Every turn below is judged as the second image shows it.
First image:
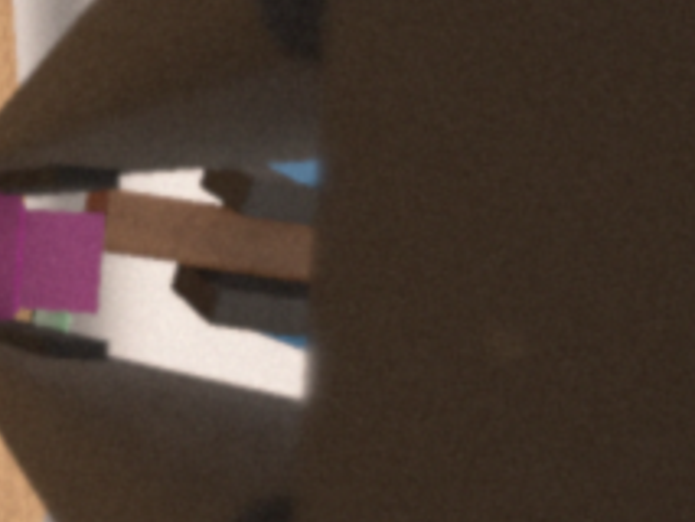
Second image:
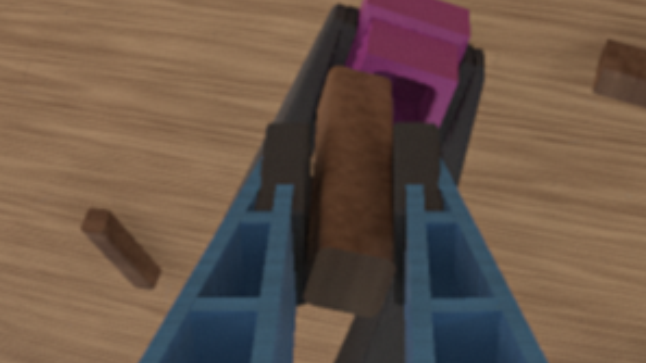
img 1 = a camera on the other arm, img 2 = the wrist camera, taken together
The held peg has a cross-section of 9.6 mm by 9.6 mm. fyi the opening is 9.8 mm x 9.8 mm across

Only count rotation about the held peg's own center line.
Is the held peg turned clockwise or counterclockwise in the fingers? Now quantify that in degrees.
Clockwise, 16 degrees
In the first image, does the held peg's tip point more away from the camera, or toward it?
Toward
